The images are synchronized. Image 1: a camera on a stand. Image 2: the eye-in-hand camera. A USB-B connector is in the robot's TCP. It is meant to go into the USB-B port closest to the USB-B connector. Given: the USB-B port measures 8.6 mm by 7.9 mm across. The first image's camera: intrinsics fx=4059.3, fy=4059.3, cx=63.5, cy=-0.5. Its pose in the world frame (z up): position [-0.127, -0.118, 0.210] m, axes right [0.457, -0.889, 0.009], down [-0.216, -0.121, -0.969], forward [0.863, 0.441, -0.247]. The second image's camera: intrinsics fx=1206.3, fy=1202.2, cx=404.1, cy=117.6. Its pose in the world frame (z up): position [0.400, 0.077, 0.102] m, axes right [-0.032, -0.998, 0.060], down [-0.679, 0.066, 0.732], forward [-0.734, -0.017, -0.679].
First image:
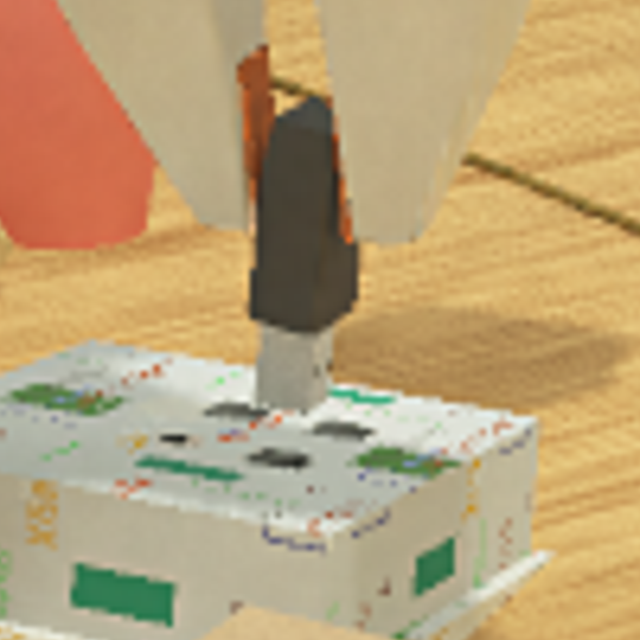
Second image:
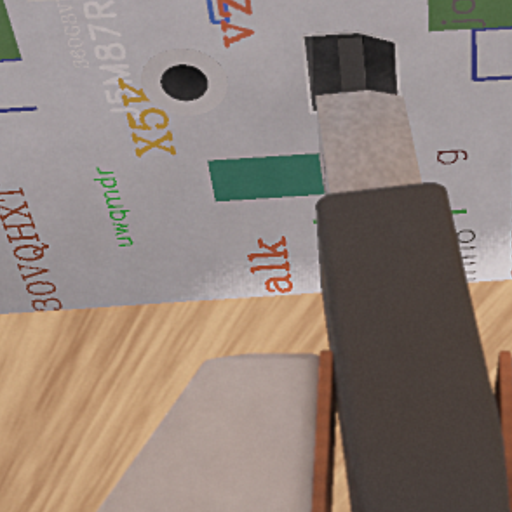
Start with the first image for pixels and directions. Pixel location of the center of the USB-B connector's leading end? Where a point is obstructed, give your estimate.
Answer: (292, 401)
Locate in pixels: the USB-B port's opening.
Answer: (282, 459)
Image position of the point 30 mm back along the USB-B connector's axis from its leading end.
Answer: (315, 183)
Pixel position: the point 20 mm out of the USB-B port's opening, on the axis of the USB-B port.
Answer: (293, 307)
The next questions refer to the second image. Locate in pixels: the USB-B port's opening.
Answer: (352, 71)
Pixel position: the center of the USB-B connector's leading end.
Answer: (360, 120)
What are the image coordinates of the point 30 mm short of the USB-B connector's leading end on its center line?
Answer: (417, 444)
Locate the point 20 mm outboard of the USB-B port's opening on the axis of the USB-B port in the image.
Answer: (358, 230)
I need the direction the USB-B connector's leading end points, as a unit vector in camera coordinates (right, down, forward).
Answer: [-0.16, -0.74, 0.65]
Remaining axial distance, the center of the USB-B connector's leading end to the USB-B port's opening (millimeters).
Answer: 7.7 mm
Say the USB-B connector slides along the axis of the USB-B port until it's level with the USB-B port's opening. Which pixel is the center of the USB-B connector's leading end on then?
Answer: (357, 65)
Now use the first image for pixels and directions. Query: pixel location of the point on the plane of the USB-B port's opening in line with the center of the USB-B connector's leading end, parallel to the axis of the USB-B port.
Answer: (287, 459)
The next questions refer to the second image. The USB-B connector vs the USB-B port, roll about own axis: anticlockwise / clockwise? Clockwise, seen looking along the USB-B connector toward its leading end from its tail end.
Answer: clockwise
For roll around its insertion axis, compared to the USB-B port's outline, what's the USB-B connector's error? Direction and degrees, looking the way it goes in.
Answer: Clockwise 2°
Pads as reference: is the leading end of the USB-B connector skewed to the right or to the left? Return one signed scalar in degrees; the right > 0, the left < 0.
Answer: -10
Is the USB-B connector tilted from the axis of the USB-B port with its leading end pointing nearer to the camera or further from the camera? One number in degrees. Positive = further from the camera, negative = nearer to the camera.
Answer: -9
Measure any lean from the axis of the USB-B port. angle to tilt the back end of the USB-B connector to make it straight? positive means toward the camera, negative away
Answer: +9°
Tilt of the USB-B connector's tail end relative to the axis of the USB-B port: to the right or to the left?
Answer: right
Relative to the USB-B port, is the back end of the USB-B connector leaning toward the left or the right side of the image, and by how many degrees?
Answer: Toward the right side, 6 degrees
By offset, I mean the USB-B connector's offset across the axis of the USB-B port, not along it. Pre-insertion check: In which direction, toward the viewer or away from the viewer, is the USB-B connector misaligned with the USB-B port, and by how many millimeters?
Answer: Toward the viewer, 0.7 mm
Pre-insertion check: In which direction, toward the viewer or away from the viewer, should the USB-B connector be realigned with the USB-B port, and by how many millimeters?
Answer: Away from the viewer, 0.7 mm
